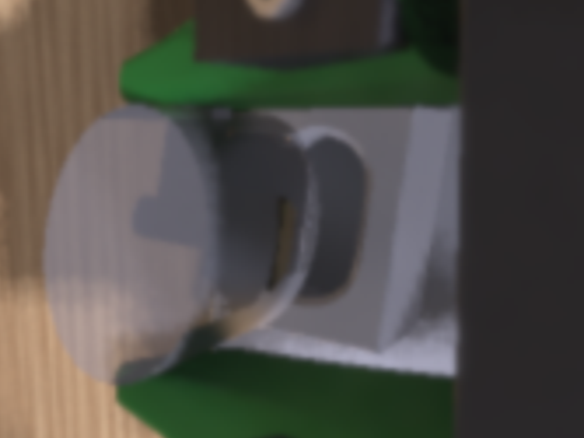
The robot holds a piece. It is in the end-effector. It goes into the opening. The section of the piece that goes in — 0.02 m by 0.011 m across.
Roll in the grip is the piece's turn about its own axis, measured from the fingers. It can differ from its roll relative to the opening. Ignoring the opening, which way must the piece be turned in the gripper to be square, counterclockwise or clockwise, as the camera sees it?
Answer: It must be turned counterclockwise in the gripper.
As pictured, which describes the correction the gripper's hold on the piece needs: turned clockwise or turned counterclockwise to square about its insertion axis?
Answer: It needs to be turned counterclockwise.
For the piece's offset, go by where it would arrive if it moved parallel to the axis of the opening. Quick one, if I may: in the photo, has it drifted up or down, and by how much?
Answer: Up, 1 mm
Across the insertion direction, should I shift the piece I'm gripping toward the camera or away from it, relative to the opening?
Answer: I should shift it toward the camera.
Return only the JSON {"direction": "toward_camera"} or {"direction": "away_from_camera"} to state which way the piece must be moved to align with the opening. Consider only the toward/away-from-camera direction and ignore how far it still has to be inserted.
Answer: {"direction": "toward_camera"}
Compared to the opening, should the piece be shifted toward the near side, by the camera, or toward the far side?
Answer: Toward the near side, 2 mm.
